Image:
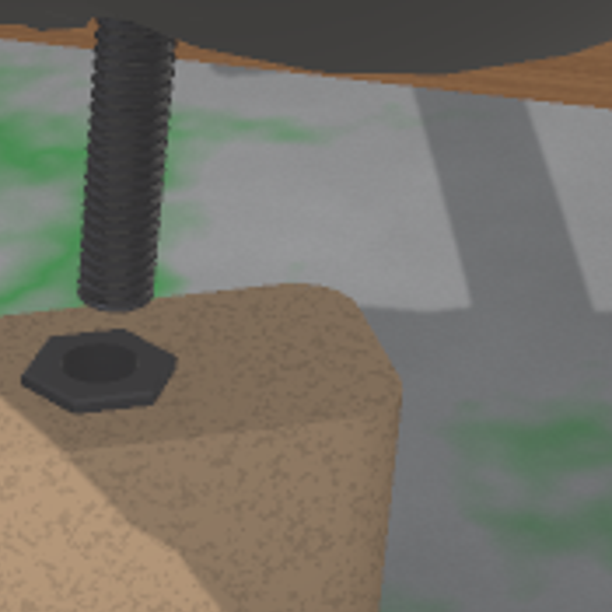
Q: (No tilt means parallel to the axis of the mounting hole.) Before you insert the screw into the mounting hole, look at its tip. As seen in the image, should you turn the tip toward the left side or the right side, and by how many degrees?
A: The right side, 2.8 degrees

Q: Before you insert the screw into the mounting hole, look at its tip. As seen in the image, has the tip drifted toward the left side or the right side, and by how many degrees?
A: The left side, 2.8 degrees

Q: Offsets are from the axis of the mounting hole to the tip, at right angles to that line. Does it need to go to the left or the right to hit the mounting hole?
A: left
